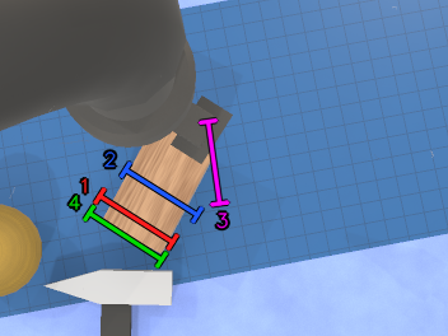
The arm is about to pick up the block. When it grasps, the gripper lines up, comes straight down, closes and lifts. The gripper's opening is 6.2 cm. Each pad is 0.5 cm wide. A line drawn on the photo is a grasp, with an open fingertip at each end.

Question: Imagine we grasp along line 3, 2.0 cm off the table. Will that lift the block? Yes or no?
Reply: No
